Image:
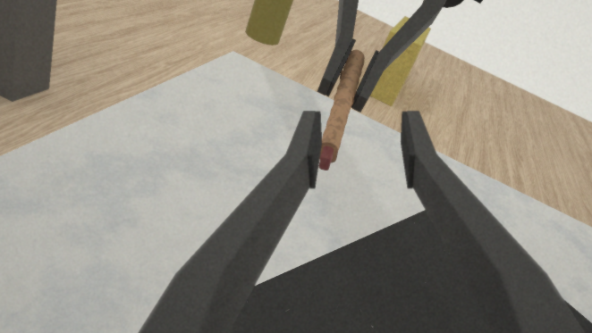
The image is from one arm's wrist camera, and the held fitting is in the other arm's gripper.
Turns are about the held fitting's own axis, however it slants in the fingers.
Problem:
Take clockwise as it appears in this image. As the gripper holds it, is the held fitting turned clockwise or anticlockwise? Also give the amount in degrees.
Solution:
Anticlockwise, 10°
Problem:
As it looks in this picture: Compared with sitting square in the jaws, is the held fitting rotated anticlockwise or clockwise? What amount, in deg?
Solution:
Anticlockwise, 10°
